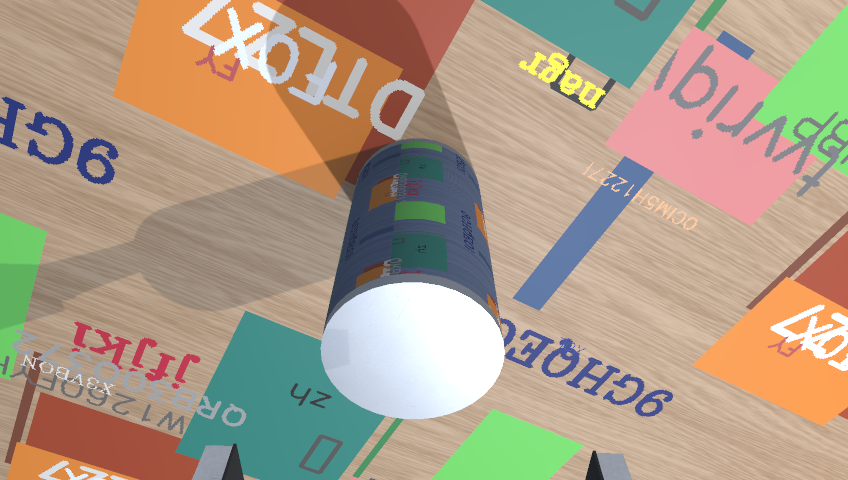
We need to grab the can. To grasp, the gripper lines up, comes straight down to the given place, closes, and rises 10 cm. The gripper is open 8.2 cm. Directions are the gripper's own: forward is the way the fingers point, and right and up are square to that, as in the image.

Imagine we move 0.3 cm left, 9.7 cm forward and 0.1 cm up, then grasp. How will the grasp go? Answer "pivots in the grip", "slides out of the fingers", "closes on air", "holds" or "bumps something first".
slides out of the fingers

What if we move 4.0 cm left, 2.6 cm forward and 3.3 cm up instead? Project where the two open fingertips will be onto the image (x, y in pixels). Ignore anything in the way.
(87, 283) and (422, 290)

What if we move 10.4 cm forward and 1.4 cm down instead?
(315, 264) and (522, 268)

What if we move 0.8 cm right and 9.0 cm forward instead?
(329, 255) and (554, 260)

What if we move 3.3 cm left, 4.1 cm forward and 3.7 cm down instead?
(188, 428) and (438, 433)

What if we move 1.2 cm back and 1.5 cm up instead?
(216, 466) and (611, 474)
